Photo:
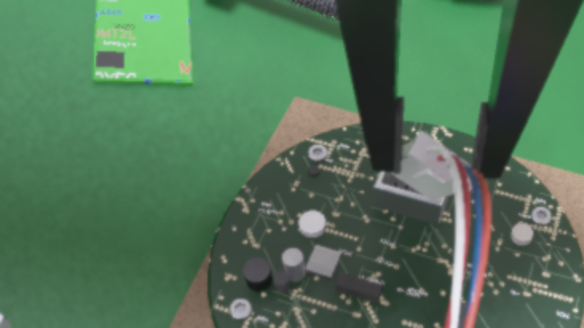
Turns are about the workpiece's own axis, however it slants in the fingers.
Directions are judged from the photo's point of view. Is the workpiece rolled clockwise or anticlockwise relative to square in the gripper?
clockwise

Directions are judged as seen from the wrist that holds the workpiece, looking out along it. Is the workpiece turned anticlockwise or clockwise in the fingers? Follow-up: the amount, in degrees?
27 deg clockwise
